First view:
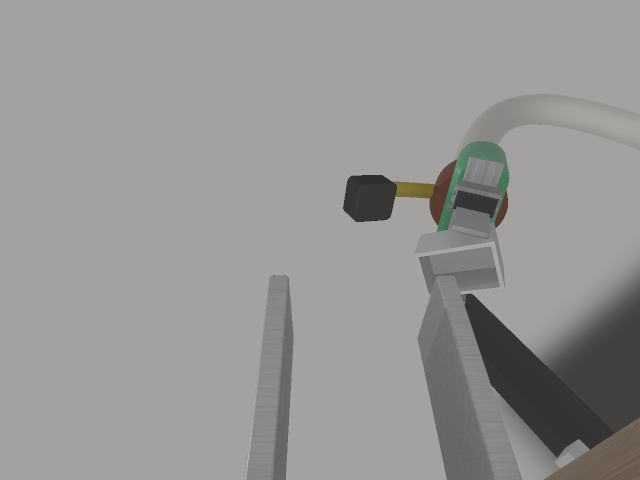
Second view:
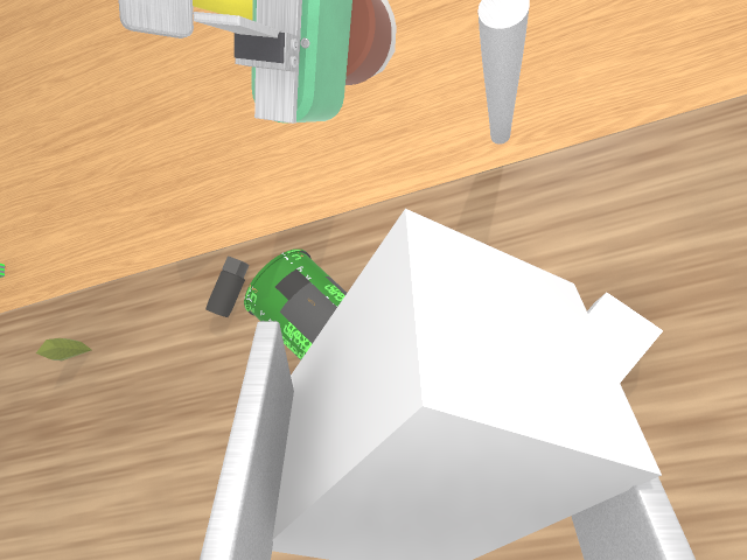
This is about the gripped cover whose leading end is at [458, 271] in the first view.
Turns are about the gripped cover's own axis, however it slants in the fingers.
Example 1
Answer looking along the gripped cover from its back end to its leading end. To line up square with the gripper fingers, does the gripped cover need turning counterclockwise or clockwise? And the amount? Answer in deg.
Counterclockwise, 27.6°

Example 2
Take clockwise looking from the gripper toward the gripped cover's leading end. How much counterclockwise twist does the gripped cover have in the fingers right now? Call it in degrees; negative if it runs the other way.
-27.6

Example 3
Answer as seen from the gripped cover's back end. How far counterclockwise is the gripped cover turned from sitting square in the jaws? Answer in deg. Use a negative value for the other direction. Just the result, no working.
-27.6

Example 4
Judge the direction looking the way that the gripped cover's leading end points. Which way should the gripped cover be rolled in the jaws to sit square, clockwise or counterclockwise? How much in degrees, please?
Counterclockwise, 27.6°
